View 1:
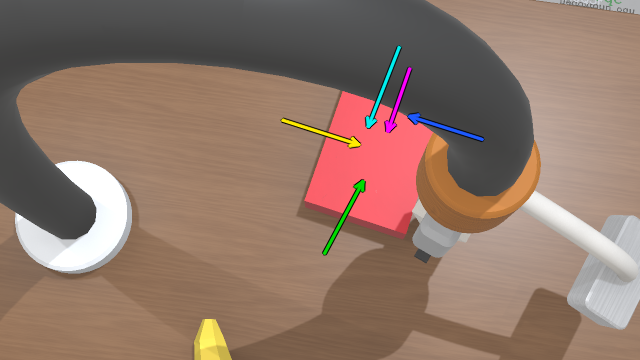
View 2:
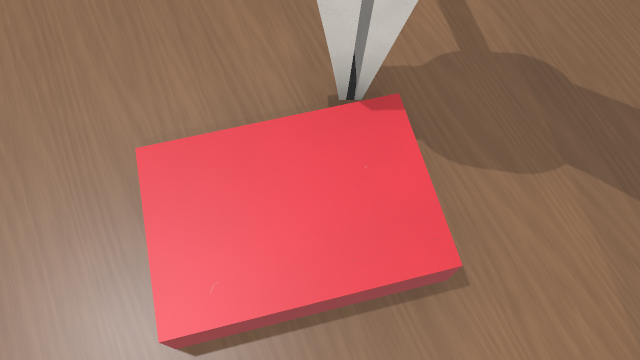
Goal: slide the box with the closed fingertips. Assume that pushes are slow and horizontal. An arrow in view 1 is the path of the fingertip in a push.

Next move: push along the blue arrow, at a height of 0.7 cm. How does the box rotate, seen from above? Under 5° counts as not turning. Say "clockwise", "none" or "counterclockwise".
counterclockwise

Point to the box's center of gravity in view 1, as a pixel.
(377, 151)
